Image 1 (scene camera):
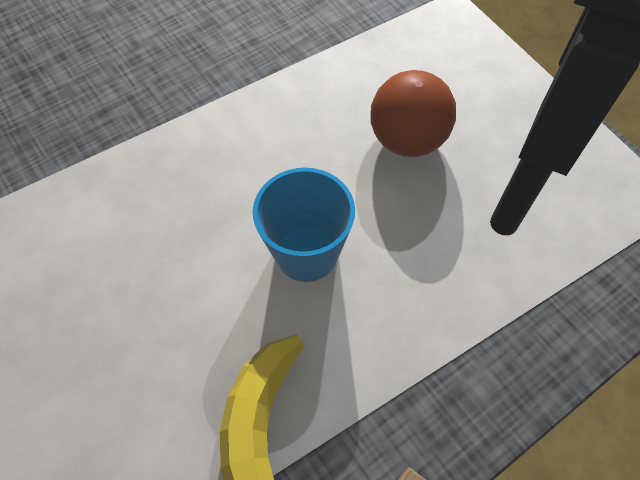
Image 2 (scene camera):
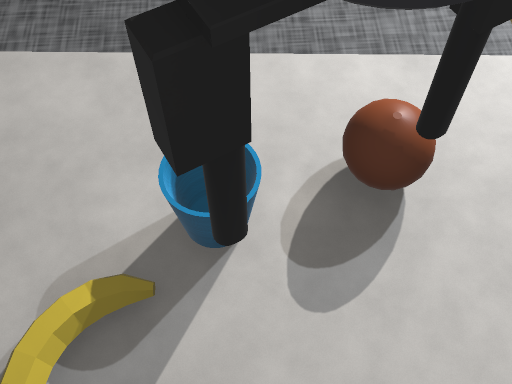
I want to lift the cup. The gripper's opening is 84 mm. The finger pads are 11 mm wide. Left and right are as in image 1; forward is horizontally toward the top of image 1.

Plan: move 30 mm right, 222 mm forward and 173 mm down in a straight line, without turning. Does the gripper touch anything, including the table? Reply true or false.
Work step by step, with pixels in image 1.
Path of the gripper's tip: (540, 137) to (465, 59)
Height above the table: 220 mm to 47 mm
After 253 mm, a finger hits the ball at (442, 101).
Answer: true
